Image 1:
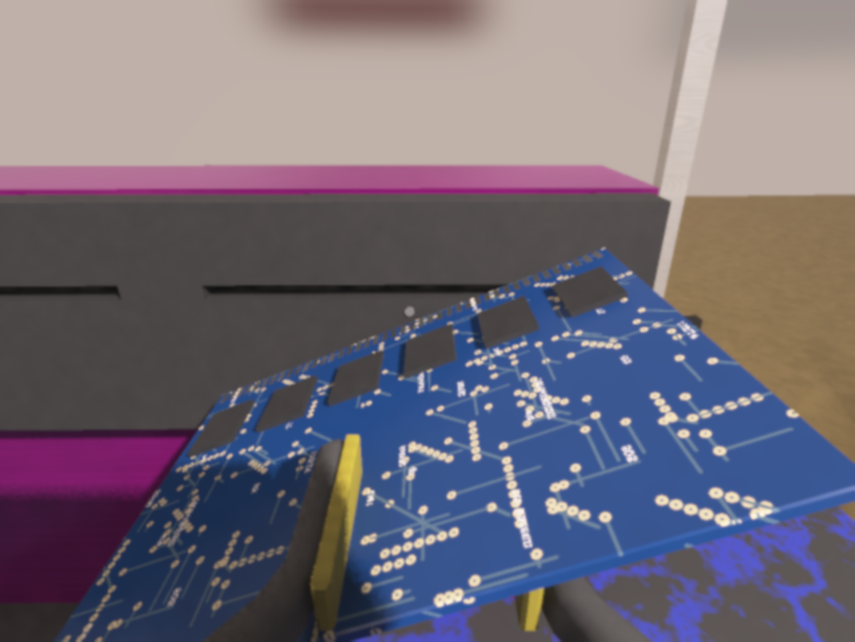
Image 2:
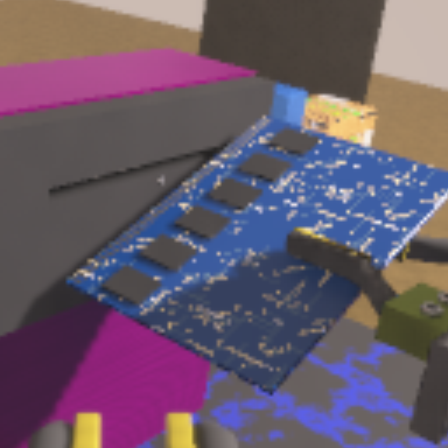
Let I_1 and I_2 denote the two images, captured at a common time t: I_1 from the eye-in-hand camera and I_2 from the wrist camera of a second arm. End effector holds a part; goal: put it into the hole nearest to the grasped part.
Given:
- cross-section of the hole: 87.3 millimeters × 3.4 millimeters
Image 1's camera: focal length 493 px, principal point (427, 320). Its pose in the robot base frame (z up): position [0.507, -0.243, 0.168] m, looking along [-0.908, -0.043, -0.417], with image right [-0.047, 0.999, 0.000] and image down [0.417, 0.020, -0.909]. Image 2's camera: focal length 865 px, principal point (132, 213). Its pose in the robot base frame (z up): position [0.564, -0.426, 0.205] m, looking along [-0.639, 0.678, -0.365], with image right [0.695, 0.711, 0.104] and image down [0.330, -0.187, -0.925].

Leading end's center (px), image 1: (401, 329)
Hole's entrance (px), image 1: (409, 291)
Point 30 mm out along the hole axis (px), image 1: (405, 361)
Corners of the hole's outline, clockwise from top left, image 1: (203, 285), (612, 283), (610, 298), (206, 300)
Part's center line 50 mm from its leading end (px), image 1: (380, 518)
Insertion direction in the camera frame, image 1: [-0.01, -0.42, 0.91]
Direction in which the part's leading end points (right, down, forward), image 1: [0.00, -0.42, 0.91]
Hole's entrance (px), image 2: (163, 165)
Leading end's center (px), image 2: (174, 192)
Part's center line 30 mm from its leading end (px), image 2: (262, 228)
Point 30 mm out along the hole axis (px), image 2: (250, 198)
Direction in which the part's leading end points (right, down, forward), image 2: [-0.73, -0.32, 0.61]
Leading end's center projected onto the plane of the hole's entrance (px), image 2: (157, 185)
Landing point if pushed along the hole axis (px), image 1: (402, 316)

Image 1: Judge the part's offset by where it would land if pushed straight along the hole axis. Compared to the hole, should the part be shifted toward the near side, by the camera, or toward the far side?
Toward the near side, 5.9 mm.

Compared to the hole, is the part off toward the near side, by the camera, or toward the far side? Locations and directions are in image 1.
Toward the far side, 5.9 mm.

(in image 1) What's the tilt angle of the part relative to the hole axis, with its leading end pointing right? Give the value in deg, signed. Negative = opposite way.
1

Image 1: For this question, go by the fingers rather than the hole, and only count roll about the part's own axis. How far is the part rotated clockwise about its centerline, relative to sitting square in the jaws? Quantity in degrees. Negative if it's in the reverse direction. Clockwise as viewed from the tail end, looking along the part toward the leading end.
-23

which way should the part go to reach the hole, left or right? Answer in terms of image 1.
right

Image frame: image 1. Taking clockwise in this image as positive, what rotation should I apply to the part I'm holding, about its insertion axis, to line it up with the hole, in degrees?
+23°

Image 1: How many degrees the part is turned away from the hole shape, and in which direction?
23° counterclockwise
